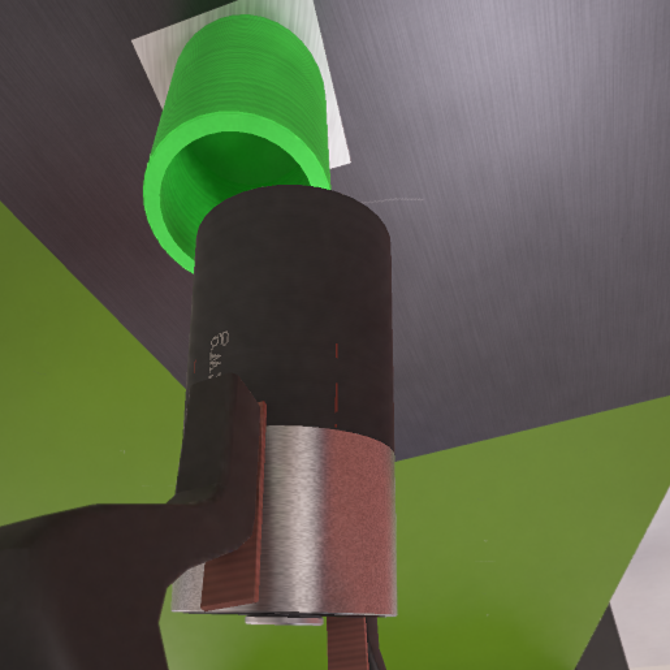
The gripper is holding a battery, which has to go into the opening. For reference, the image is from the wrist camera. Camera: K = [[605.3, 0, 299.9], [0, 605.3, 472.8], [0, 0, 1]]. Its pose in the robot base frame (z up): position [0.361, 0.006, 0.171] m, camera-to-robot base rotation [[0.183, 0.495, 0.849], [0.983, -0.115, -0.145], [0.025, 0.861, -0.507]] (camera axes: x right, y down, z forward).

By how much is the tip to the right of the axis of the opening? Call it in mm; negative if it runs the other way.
11.1
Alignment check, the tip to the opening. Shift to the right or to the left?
left
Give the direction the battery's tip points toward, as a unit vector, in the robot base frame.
[-0.28, 0.10, -0.96]
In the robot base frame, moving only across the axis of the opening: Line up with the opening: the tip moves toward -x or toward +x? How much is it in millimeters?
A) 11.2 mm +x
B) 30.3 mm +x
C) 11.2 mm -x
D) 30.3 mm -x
A
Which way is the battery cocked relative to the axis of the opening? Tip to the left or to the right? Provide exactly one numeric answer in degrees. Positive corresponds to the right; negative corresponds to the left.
-1
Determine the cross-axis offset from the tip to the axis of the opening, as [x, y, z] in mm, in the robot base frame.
[11.2, -15.0, 0.8]
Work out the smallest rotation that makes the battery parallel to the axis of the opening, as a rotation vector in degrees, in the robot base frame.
[-5, -21, -1]
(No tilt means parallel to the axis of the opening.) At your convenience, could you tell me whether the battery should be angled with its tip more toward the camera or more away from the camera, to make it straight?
Away
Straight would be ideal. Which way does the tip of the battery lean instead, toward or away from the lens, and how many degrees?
Toward the lens, 22°
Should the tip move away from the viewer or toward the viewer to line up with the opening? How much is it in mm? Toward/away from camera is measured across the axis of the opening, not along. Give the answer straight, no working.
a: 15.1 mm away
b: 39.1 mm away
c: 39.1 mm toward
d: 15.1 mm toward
a
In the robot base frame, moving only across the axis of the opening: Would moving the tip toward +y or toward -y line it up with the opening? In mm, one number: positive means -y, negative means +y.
15.0
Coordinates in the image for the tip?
(293, 249)
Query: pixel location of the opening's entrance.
(238, 211)
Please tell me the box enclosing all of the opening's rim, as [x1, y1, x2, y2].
[160, 131, 314, 276]
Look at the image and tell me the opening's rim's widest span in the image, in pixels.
158
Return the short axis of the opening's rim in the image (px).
142
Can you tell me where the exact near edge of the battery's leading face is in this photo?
(304, 183)
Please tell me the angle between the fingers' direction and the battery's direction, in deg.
22
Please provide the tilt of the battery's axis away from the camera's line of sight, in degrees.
56
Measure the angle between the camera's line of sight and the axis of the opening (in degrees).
32
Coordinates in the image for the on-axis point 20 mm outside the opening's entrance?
(232, 266)
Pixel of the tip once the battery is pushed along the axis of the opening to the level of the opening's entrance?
(294, 148)
